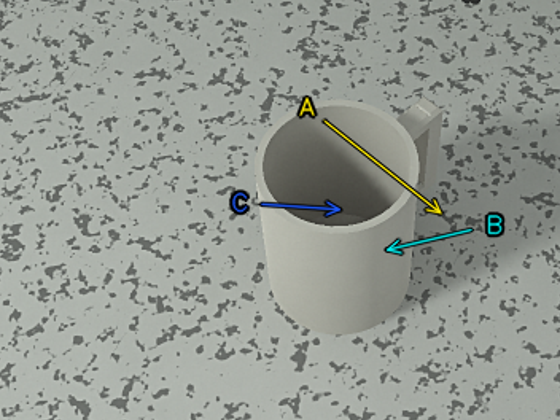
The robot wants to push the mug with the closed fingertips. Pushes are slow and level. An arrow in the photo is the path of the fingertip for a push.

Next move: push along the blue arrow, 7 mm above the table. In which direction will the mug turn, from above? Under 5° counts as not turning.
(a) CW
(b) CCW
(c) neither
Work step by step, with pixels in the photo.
The push goes from [261, 204] to [339, 209].
In the photo, it goes mostly right.
The center of mass is at [348, 220]. Projected to the push's height, it's at [348, 256].
The push's line passes above the center of mass.
Pushing right, above the center of mass, turns it clockwise.
Answer: a
